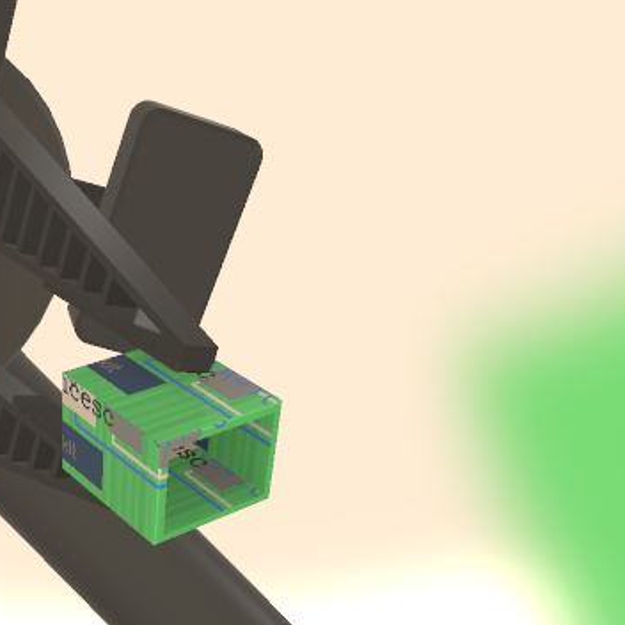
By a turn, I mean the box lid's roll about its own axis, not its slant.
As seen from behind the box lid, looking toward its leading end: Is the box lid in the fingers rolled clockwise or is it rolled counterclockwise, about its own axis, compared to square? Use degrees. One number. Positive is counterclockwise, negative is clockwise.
-18.0

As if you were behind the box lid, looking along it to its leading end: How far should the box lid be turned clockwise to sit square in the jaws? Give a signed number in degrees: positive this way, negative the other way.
-18.0
